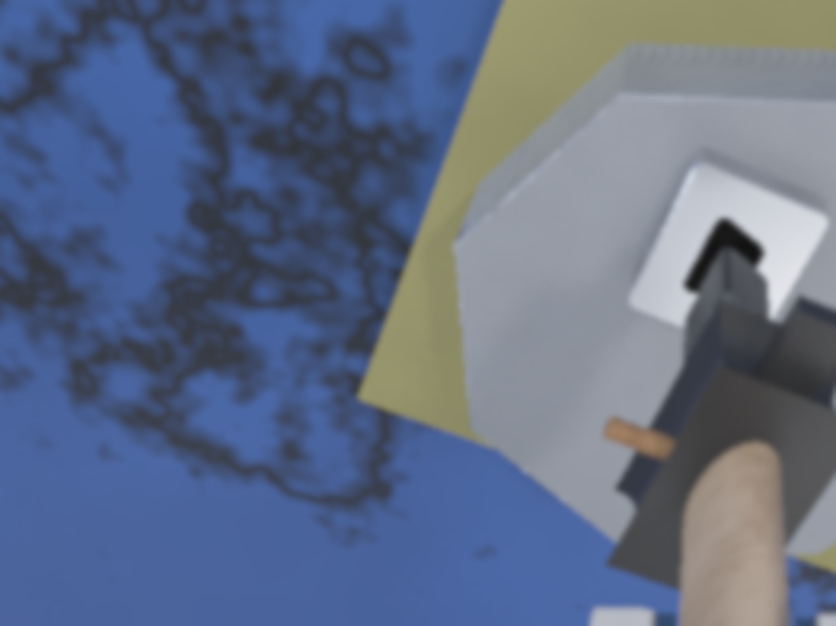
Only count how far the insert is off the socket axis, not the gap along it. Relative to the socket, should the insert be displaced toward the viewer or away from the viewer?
Away from the viewer
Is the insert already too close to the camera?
Yes
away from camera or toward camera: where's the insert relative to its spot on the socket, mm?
toward camera, 9 mm
